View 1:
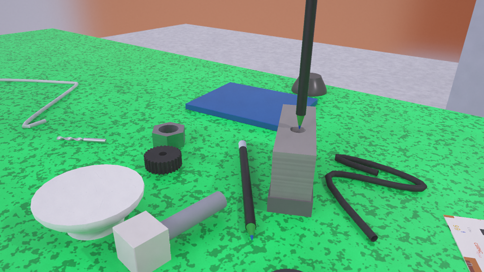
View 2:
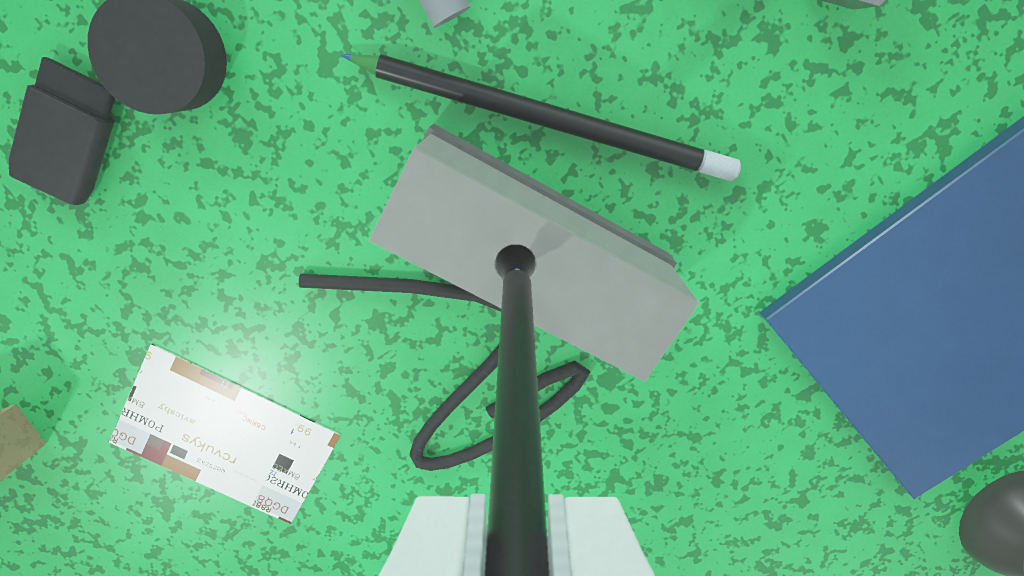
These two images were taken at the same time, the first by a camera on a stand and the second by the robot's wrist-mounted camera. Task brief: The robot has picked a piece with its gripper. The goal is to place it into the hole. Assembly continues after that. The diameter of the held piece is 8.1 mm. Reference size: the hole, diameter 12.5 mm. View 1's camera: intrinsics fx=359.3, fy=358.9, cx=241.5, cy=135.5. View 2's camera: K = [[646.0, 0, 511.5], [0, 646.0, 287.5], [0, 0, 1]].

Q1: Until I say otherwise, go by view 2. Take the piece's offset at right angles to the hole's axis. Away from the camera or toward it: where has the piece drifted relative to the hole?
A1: Away from it
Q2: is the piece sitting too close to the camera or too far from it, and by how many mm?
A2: too far from the camera, 2 mm
